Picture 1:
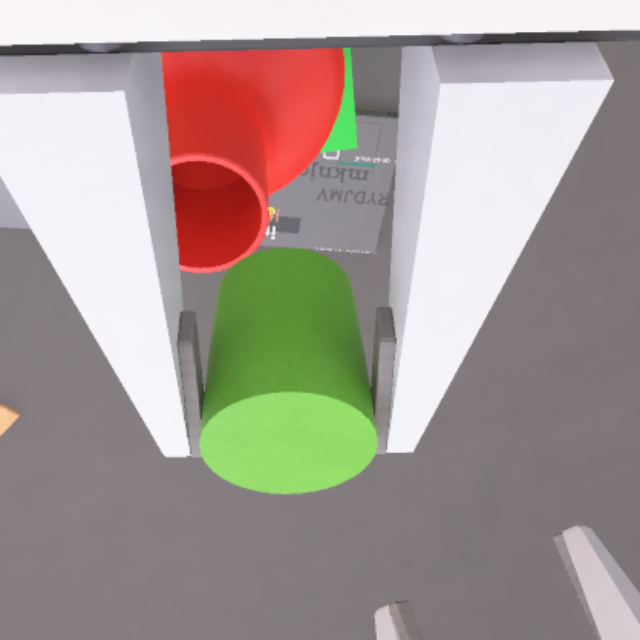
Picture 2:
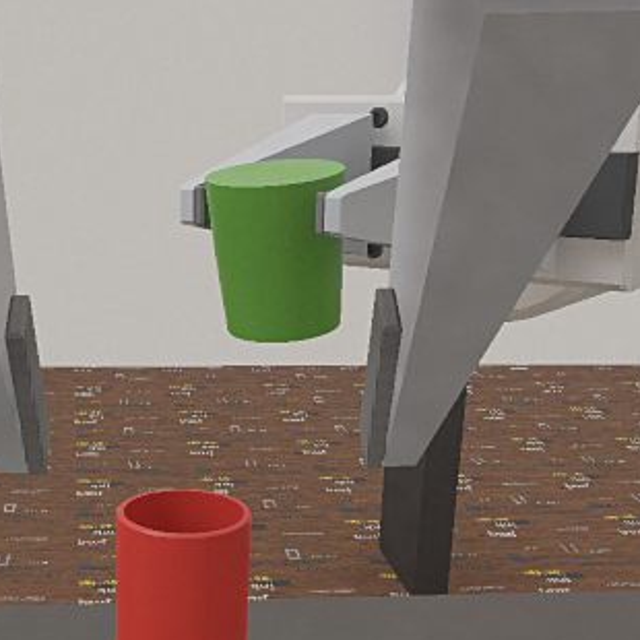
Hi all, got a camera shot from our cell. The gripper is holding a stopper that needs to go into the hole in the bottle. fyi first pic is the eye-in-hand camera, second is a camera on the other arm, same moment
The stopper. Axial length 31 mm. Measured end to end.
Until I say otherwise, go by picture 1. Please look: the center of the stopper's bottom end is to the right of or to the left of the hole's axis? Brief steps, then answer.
Leading end at (285, 297), hole at (199, 217)
Gap along the axis ≈ 41.6 mm
Pushed straight in, it lands at (276, 166)
Its miss has a component of 77.7 px right
Scale that way ≈ 4.9 px/mm
Offset = 77.7 / 4.9 = 15.9 mm
=> right
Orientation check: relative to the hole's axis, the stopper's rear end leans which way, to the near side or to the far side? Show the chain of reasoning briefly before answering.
Leading end at (285, 297)
30 mm back along its center line: (288, 442)
If it were straight, that would be at (293, 424)
The difference has a component of 19.3 px to the far side
At about 4.57 px/mm, that's 19.3 / 4.57 = 4.2 mm
Its rear end leans asin(4.2 / 30) = 8° that way, so its leading end points to the near side
=> far side
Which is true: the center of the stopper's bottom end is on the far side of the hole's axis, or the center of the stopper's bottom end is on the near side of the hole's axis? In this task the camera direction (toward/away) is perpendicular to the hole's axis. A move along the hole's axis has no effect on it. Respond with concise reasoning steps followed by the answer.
Picture 1: leading end at (285, 297), hole at (199, 217)
Picture 2: leading end at (283, 324), hole at (183, 511)
Let g be the gap along the axis, d the offset away from picture 1's camera, and s the offset to the right in picture 1
s ≈ 15.8 mm
In picture 1 it looks 12.6 mm out along the axis: 0.56 g + 0.83 d - 0.06 s = 12.6
In picture 2 it looks 38.3 mm out along the axis: 0.94 g - 0.27 d - 0.23 s = 38.3
Solving: g = 41.3 mm, d = -11.5 mm
=> near side
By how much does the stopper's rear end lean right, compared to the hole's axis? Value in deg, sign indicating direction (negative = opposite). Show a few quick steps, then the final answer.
Leading end at (285, 297)
30 mm back along its center line: (288, 442)
If it were straight, that would be at (293, 424)
The difference has a component of 4.5 px left
At about 6.61 px/mm, that's 4.5 / 6.61 = 0.7 mm
Its rear end leans asin(0.7 / 30) = 1° that way, so its leading end points right
=> -1
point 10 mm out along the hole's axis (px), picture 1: (198, 245)
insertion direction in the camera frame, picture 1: [-0.03, -0.73, 0.68]
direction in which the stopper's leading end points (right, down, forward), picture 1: [-0.01, -0.82, 0.57]
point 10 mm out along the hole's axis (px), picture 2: (184, 467)
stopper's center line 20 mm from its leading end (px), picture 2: (277, 227)
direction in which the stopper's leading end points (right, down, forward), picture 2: [0.09, 0.91, 0.39]
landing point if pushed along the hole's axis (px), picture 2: (275, 515)
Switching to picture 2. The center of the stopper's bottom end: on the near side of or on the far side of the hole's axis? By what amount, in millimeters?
0.7 mm to the near side
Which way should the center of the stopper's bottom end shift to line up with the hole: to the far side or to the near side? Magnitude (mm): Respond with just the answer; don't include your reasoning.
0.7 mm to the far side
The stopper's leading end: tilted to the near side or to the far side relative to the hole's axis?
far side
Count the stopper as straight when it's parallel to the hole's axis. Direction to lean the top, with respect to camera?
Away from the camera.
